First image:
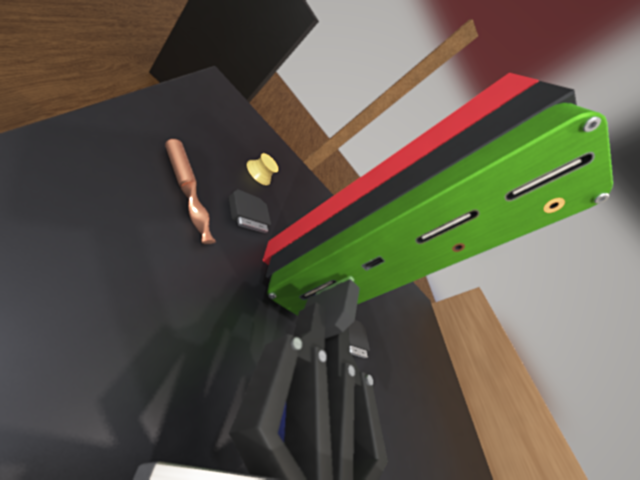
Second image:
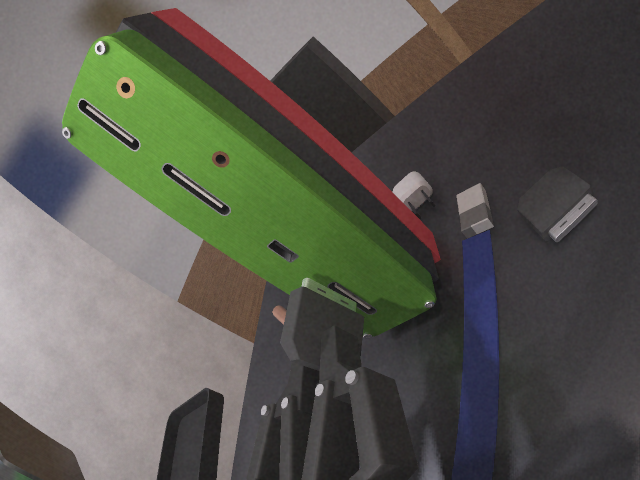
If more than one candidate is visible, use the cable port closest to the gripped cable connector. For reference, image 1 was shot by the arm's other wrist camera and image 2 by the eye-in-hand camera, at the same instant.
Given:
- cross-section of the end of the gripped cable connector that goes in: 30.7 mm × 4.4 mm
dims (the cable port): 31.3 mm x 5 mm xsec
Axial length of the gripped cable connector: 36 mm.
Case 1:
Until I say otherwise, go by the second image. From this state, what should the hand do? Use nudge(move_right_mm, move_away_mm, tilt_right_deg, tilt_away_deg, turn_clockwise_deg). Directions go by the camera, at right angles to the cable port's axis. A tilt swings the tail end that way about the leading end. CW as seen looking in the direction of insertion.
nudge(10.5, 10.3, 6, -12, 3)
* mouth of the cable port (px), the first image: [317, 290]
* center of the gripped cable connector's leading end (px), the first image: [334, 286]
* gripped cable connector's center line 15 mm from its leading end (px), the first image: [329, 304]
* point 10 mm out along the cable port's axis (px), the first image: [317, 302]
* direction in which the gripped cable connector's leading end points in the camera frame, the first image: [0.24, -0.55, 0.80]
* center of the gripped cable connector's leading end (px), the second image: [330, 292]
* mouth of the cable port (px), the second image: [353, 299]
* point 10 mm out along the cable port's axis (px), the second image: [353, 316]
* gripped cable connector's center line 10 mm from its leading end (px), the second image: [328, 312]
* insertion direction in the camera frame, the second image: [0.05, -0.66, 0.75]
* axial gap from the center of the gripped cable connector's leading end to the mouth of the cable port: 4.0 mm
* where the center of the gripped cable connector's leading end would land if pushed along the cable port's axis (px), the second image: [331, 285]
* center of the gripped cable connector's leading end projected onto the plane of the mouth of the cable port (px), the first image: [334, 281]
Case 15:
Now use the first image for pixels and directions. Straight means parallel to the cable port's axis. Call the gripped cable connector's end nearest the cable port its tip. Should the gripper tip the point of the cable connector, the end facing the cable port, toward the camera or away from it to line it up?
Toward the camera
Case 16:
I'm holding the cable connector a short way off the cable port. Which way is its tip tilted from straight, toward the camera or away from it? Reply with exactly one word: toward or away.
away
